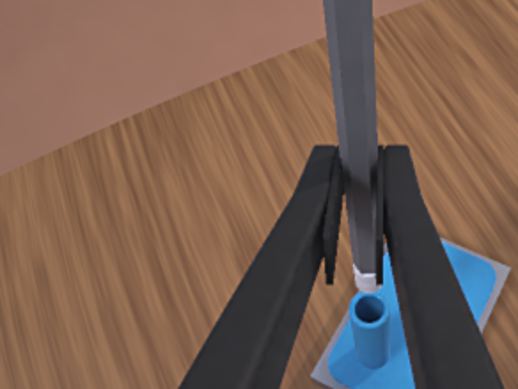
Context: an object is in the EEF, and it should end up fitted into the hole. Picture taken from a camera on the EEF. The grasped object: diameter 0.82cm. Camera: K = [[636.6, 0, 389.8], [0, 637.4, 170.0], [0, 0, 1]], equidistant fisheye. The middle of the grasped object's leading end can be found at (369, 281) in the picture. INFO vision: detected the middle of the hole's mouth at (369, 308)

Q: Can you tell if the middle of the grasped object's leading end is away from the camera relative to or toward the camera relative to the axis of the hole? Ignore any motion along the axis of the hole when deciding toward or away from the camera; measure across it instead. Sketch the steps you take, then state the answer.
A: Bottom at (369, 281), hole at (369, 308)
Gap along the axis ≈ 10.6 mm
Pushed straight in, it lands at (370, 295)
Its miss has a component of 13.6 px away from the camera
Scale that way ≈ 3.04 px/mm
Offset = 13.6 / 3.04 = 4.5 mm
So: Away
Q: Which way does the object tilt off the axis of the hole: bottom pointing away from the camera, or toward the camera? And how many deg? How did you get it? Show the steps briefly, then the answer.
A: Bottom at (369, 281)
50 mm back along its center line: (361, 183)
If it were straight, that would be at (363, 196)
The difference has a component of 13.6 px away from the camera
At about 3.82 px/mm, that's 13.6 / 3.82 = 3.6 mm
Its rear end leans asin(3.6 / 50) = 4° that way, so its bottom points toward the camera
So: Toward, 4 degrees
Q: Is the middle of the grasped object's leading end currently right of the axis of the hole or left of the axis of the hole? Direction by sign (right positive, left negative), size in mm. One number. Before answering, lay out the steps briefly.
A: Bottom at (369, 281), hole at (369, 308)
Gap along the axis ≈ 10.6 mm
Pushed straight in, it lands at (370, 295)
Its miss has a component of 2.2 px right
Scale that way ≈ 3.27 px/mm
Offset = 2.2 / 3.27 = 0.7 mm
So: 0.7
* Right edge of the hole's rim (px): (384, 307)
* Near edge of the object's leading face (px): (370, 291)
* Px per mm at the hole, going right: 3.3
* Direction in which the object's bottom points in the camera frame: [0.01, 0.59, 0.80]
